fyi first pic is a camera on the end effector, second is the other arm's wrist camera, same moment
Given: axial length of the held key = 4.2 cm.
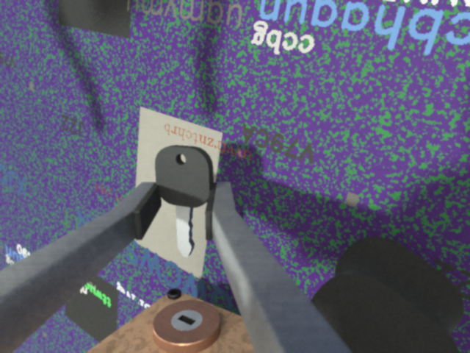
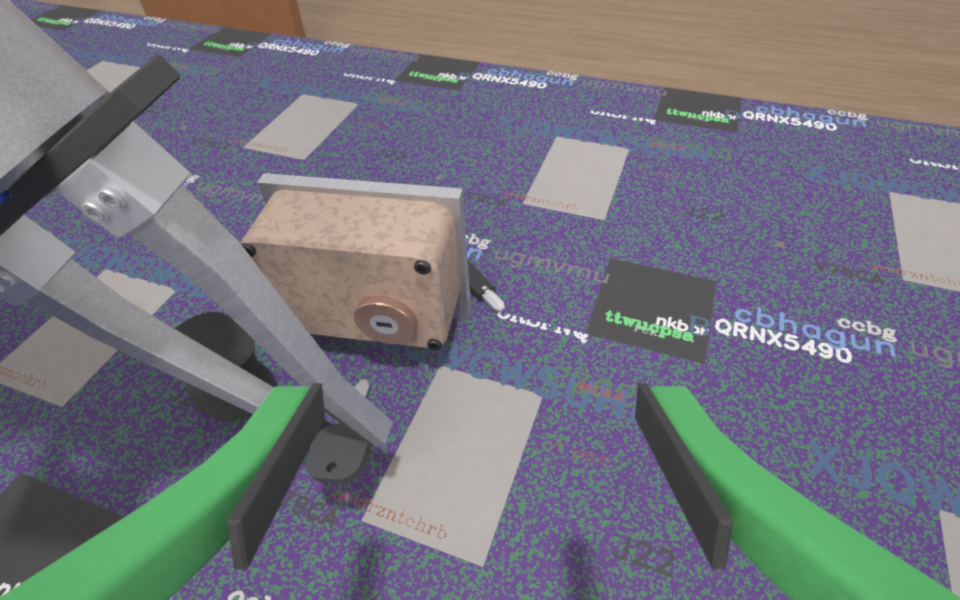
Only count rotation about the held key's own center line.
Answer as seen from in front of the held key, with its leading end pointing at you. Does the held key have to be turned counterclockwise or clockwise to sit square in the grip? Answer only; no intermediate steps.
Clockwise

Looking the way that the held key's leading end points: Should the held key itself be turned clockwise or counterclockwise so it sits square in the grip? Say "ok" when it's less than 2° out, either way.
Counterclockwise
